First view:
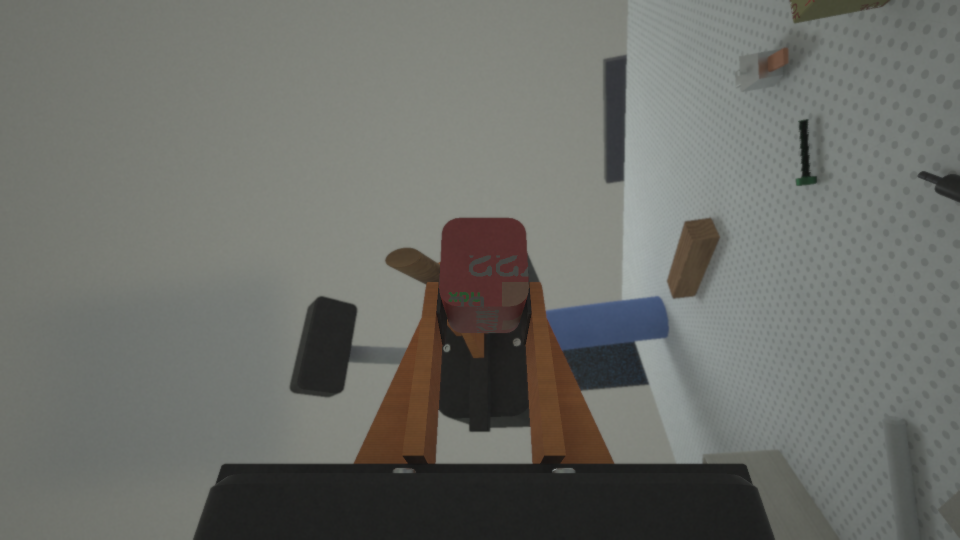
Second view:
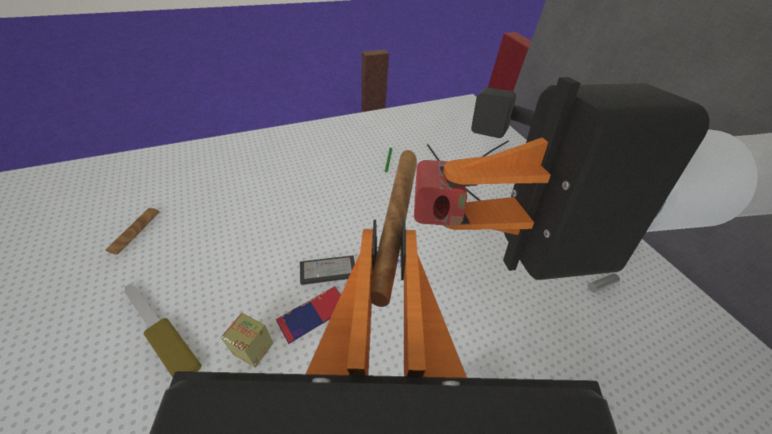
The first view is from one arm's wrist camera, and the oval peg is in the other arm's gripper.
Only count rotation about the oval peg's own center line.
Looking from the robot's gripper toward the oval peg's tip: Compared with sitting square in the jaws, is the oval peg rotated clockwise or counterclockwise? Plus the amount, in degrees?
counterclockwise, 2°
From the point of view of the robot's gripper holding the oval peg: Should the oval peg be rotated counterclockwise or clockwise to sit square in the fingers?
clockwise
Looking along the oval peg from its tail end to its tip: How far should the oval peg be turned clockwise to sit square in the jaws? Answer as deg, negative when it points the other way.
2
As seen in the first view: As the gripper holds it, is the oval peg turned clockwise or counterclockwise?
clockwise
